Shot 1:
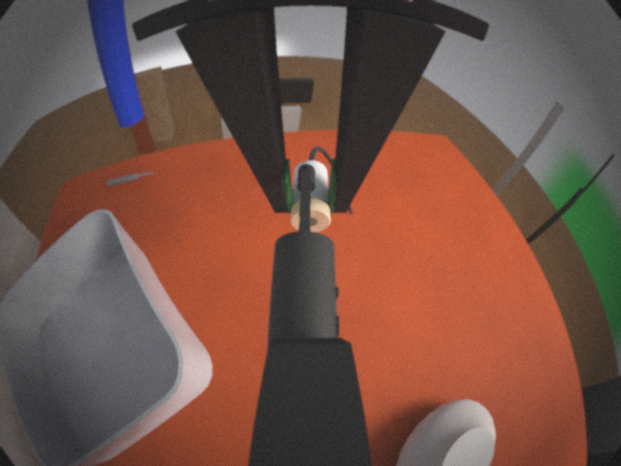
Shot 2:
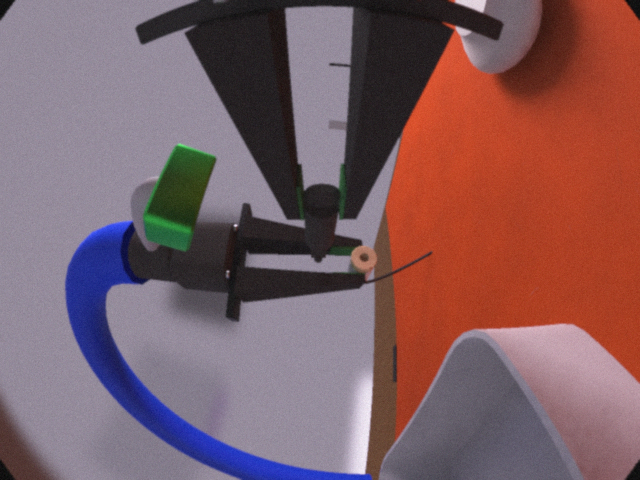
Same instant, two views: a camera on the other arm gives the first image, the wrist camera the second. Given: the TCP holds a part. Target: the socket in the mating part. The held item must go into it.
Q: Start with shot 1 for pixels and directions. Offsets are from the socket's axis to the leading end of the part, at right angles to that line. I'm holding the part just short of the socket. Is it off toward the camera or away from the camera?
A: It's off toward the camera.
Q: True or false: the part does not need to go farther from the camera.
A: False
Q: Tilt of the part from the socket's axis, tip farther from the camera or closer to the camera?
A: Closer
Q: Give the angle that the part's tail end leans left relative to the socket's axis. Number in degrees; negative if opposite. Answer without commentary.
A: 0
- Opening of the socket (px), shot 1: [310, 222]
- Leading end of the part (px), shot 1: [306, 169]
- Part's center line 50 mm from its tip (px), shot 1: [302, 321]
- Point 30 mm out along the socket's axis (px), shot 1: [310, 284]
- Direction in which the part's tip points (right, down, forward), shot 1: [0.01, -0.85, 0.53]
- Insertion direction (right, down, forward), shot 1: [0.00, -0.83, 0.56]
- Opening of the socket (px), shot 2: [364, 257]
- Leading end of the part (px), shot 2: [318, 259]
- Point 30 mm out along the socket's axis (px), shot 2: [372, 236]
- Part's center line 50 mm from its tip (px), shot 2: [320, 219]
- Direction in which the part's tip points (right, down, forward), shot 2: [-0.03, 0.46, 0.89]
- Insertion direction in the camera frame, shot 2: [0.01, 0.47, 0.88]
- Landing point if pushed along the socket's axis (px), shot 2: [318, 259]
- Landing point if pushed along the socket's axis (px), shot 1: [306, 167]
